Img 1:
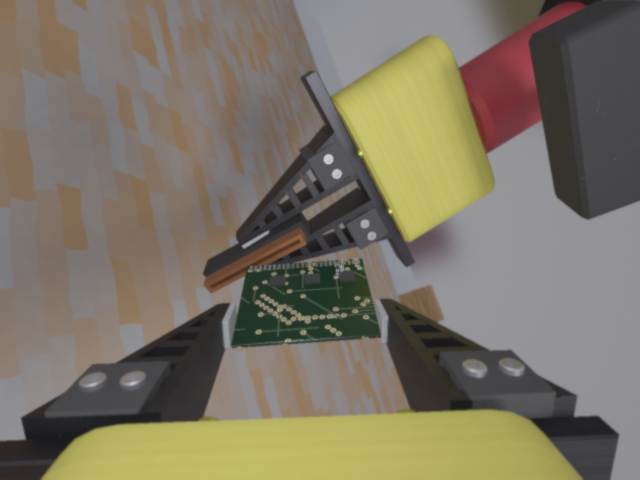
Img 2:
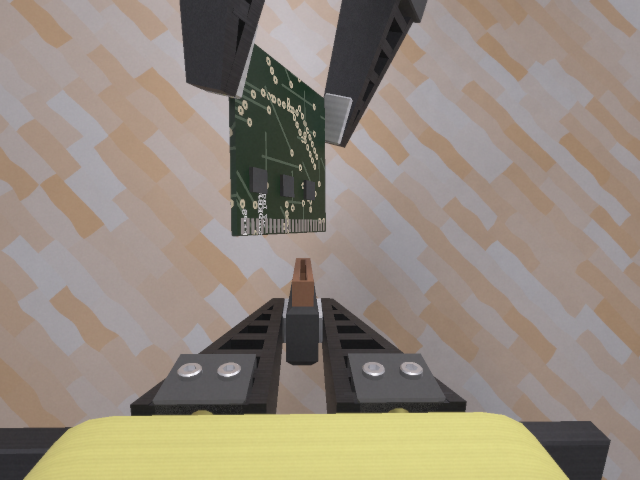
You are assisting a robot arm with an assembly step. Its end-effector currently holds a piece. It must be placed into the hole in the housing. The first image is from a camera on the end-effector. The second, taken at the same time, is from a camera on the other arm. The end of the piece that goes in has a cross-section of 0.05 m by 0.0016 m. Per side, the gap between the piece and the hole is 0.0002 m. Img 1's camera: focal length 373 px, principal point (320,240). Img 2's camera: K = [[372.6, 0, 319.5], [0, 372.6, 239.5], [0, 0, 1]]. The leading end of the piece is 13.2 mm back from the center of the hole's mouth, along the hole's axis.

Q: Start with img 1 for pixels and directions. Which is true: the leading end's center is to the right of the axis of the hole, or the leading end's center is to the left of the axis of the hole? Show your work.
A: Leading end at (304,263), hole at (253,265)
Gap along the axis ≈ 13.2 mm
Pushed straight in, it lands at (304,247)
Its miss has a component of 49.1 px right
Scale that way ≈ 2.14 px/mm
Offset = 49.1 / 2.14 = 22.9 mm
Final answer: Right
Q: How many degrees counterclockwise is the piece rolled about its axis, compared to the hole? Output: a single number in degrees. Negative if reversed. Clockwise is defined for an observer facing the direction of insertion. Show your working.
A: Across its leading end, its midline runs from (248,267) to (360,259)
Matched to the hole, that would run from (257,286) to (355,239)
So it's rolled about 26° clockwise
Final answer: -26
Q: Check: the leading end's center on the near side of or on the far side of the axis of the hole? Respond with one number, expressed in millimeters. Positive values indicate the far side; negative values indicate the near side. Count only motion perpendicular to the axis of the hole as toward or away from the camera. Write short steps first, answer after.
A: Img 1: leading end at (304,263), hole at (253,265)
Img 2: leading end at (288,233), hole at (303,267)
Let g be the gap along the axis, d the offset away from img 1's camera, and s the offset to the right in img 1
s ≈ 22.9 mm
In img 1 it looks -3.9 mm out along the axis: 0.56 g + 0.82 d - 0.09 s = -3.9
In img 2 it looks 9.4 mm out along the axis: 0.99 g + 0.08 d - 0.12 s = 9.4
Solving: g = 13.2 mm, d = -11.2 mm
Final answer: -11.2
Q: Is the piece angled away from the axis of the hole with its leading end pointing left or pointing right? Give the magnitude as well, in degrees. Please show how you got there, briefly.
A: Leading end at (304,263)
30 mm back along its center line: (305,311)
If it were straight, that would be at (307,308)
The difference has a component of 1.2 px left
At about 2.73 px/mm, that's 1.2 / 2.73 = 0.4 mm
Its tail end leans asin(0.4 / 30) = 1° that way, so its leading end points right
Final answer: Right, 1°
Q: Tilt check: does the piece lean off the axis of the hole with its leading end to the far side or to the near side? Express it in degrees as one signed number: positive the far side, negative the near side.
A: -2
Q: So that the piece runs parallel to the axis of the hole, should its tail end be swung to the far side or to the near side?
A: Near side
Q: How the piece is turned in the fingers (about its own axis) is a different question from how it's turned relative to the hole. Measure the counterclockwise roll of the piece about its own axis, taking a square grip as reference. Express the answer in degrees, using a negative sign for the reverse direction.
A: +3
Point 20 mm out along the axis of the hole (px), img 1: (249,291)
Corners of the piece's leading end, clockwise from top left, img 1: (248,265), (360,258), (360,261), (248,268)
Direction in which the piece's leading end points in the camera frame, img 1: [-0.05, -0.53, 0.85]
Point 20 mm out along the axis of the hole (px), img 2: (303,210)
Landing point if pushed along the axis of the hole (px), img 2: (288,280)
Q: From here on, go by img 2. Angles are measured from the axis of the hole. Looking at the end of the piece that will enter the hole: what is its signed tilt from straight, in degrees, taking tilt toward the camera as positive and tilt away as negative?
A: 2°
